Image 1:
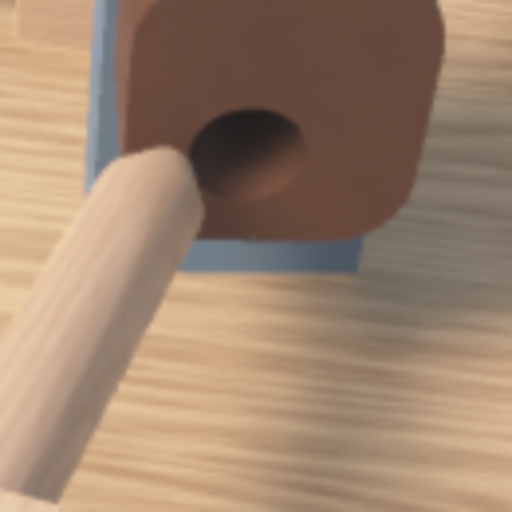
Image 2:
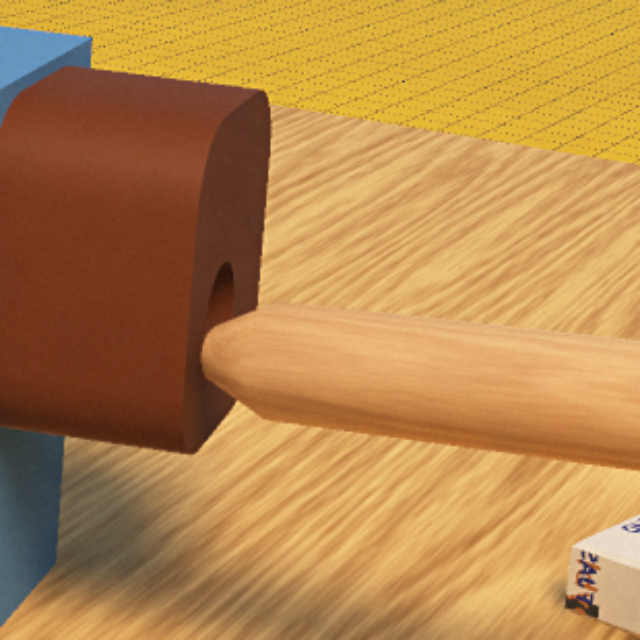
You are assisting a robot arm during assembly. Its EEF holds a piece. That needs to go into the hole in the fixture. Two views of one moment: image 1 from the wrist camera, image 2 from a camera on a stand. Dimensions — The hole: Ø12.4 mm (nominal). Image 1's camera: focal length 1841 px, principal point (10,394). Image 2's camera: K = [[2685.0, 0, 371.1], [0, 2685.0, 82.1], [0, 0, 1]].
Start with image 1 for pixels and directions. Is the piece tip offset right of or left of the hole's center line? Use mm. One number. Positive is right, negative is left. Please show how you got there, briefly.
Tip at (167,170), hole at (247,155)
Gap along the axis ≈ 2.0 mm
Pushed straight in, it lands at (166,158)
Its miss has a component of 80.7 px left
Scale that way ≈ 9.66 px/mm
Offset = 80.7 / 9.66 = 8.4 mm
=> -8.4
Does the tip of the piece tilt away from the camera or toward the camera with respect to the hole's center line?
away
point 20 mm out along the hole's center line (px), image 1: (265,288)
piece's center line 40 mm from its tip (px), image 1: (39,399)
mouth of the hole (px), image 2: (218,322)
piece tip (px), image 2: (217,353)
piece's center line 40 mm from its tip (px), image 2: (588,399)
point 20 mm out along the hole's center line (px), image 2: (415,350)
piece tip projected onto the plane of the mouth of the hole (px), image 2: (197,350)
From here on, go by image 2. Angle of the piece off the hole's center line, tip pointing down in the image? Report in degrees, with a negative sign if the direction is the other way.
1
